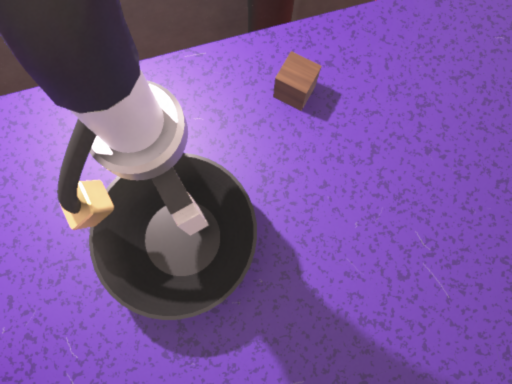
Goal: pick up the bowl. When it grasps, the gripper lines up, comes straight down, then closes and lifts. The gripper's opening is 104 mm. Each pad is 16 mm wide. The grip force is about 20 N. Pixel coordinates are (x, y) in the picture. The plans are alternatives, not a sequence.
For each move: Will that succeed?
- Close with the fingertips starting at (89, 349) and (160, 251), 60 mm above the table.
No
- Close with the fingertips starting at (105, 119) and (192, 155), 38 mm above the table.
No
